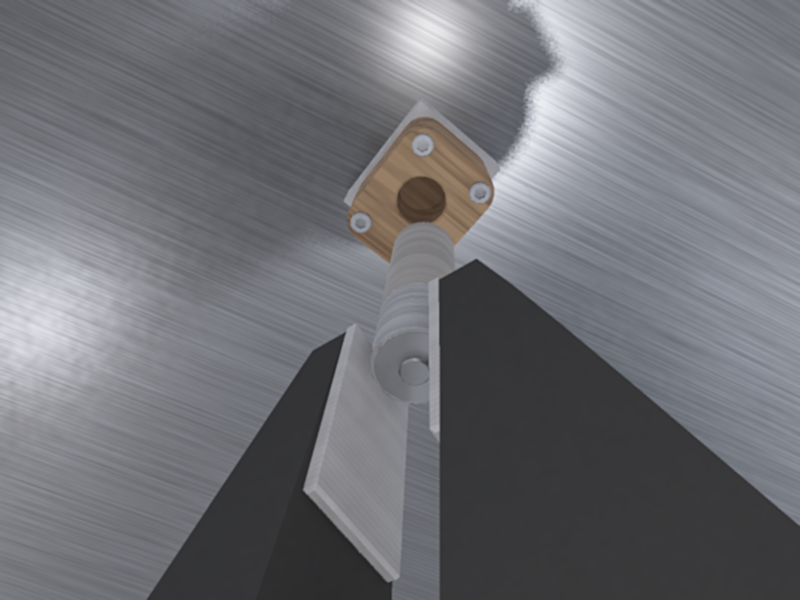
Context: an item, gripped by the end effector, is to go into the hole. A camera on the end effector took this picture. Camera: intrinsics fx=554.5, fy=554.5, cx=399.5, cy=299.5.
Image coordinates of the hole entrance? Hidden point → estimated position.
(421, 201)
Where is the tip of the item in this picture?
(423, 250)
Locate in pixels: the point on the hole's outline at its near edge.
(421, 176)
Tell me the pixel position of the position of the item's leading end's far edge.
(423, 278)
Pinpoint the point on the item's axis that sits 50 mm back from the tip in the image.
(415, 368)
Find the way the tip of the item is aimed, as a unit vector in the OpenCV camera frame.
[0.06, -0.45, 0.89]
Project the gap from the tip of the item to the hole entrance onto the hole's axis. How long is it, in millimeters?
42.5 mm
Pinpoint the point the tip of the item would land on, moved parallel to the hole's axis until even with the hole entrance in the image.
(424, 202)
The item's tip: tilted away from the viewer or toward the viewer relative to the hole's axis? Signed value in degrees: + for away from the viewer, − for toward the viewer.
-1.3
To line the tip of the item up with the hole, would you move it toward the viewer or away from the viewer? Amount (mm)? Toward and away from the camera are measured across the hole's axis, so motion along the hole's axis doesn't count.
Toward, 0.3 mm
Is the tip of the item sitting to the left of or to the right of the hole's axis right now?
Right
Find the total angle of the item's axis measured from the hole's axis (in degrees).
1.8 degrees
